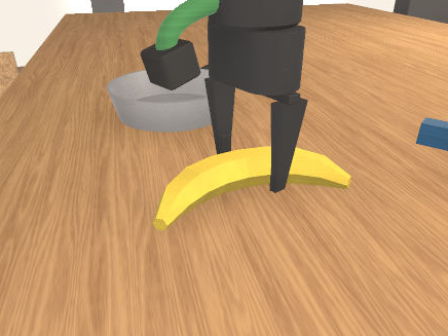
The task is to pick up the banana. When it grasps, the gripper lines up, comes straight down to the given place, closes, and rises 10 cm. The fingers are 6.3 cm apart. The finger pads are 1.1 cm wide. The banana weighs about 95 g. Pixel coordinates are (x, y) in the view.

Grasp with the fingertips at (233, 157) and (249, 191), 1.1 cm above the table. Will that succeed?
Yes.
